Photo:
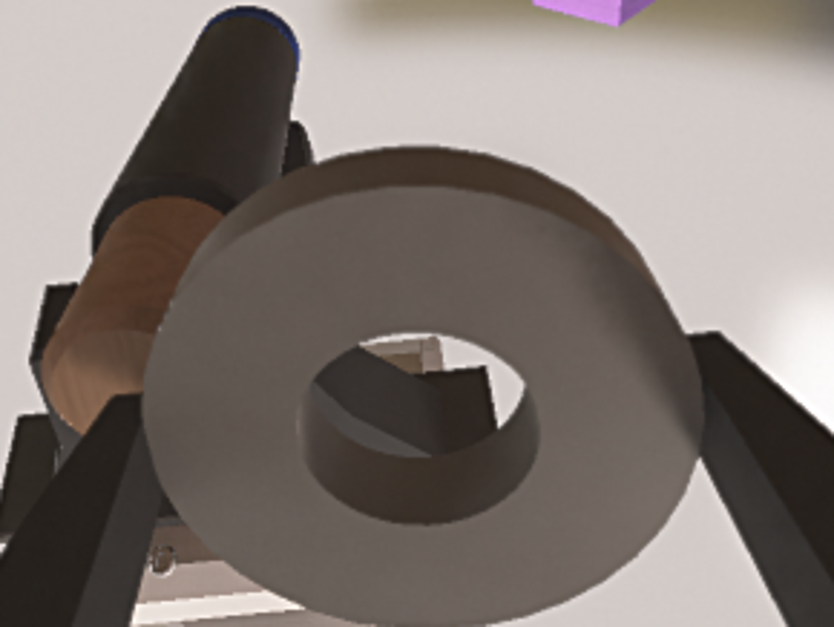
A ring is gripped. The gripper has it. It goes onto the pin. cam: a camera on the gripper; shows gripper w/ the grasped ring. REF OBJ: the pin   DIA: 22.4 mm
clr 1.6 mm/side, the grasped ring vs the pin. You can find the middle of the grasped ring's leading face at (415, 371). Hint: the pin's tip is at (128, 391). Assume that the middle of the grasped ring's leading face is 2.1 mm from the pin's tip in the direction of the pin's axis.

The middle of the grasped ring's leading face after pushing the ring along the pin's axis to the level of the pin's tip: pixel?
(413, 359)
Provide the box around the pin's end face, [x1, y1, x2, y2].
[52, 329, 205, 450]
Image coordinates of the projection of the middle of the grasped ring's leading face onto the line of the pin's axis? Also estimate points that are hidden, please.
(124, 405)
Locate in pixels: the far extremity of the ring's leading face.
(378, 553)
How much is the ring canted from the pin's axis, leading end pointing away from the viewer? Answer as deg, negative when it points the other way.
0
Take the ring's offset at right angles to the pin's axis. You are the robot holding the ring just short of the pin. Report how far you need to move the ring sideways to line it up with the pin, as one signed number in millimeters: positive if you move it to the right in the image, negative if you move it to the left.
-33.4 mm
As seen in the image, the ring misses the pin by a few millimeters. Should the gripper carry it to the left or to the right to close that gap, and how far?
To the left, 33.4 mm
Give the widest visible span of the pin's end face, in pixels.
154 px
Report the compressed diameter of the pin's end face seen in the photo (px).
119 px
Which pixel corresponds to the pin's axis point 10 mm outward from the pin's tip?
(103, 462)
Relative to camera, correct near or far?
Far
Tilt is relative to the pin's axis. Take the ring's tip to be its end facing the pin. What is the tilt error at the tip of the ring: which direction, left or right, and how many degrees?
Right, 4°
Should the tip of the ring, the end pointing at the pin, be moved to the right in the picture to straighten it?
No
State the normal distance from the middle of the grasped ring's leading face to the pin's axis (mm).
34.6 mm
